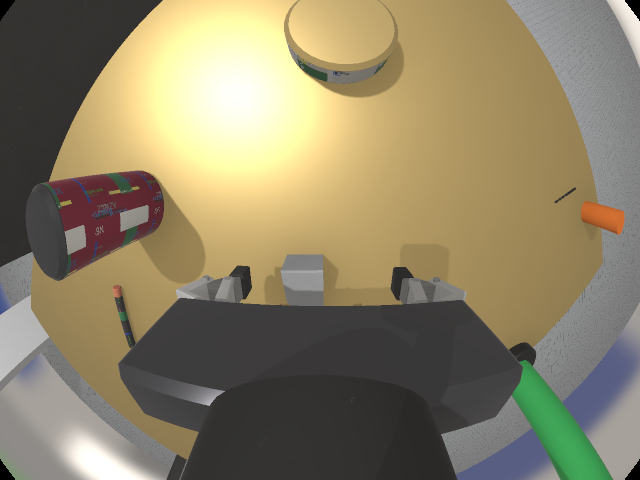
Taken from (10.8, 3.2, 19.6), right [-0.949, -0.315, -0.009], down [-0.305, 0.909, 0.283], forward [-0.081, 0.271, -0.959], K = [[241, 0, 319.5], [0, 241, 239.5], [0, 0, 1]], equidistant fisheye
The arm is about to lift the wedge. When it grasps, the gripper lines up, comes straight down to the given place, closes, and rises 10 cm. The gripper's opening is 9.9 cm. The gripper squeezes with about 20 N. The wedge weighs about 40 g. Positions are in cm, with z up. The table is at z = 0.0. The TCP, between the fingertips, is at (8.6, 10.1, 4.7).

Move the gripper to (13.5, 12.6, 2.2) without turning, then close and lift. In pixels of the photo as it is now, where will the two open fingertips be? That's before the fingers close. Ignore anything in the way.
(201, 272) and (315, 276)

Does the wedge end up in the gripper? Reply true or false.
false
